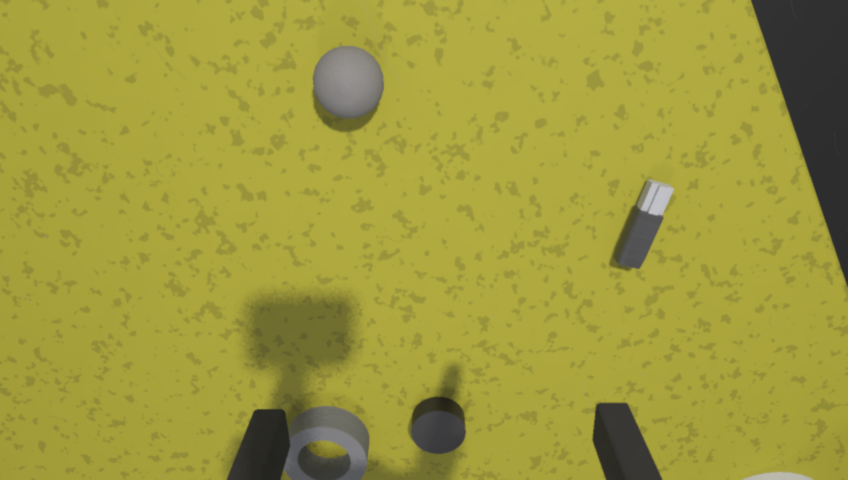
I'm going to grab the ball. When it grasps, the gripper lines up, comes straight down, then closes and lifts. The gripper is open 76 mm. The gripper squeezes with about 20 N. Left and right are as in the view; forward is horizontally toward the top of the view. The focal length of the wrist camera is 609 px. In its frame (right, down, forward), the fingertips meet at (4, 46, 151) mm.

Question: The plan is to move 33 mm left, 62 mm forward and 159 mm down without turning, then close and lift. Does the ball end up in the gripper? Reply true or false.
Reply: true

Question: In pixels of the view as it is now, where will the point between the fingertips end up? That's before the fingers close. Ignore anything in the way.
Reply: (362, 71)

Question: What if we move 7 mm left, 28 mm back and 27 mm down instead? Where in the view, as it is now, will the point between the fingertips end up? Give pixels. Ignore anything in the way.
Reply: (416, 436)

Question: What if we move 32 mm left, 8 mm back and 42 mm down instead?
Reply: (337, 354)

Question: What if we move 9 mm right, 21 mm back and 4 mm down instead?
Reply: (472, 479)

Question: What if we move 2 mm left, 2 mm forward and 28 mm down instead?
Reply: (433, 352)

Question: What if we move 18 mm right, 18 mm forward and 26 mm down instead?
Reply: (503, 311)

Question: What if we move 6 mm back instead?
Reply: (439, 445)
